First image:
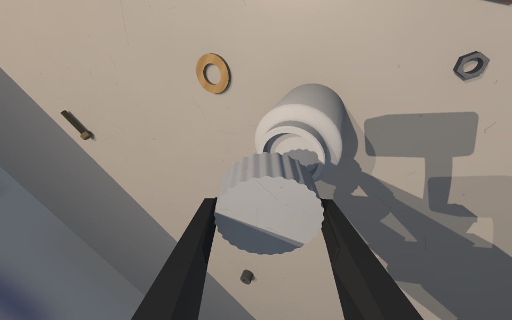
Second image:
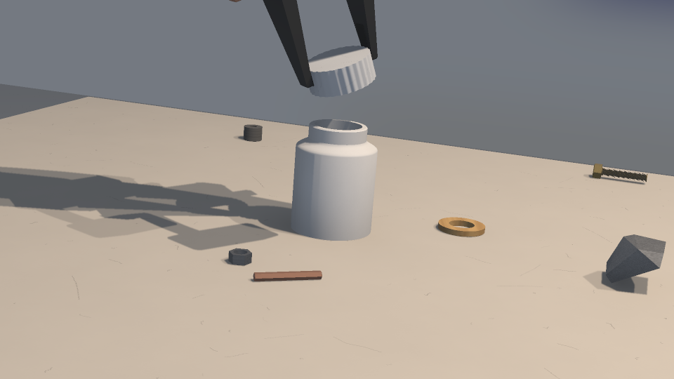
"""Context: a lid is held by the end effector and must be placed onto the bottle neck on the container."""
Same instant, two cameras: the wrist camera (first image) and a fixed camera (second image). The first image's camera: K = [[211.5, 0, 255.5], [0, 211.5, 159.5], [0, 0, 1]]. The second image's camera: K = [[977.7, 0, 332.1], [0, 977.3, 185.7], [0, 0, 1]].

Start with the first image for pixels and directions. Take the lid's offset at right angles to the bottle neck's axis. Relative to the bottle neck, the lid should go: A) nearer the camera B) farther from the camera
A
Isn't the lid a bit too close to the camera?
No
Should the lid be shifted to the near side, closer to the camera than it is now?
Yes
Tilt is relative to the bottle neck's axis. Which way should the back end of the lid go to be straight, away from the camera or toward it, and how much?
Away from the camera, 7.4 degrees.
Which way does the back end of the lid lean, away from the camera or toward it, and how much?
Toward the camera, 7.4 degrees.
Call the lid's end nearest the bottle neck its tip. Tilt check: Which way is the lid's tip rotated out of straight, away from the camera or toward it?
The tip is rotated 7.4° away from the camera.
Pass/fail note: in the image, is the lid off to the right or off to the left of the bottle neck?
Off to the left
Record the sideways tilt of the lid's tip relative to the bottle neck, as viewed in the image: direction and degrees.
Left, 19.6°
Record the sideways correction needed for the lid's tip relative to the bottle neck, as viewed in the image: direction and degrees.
Right, 19.6°
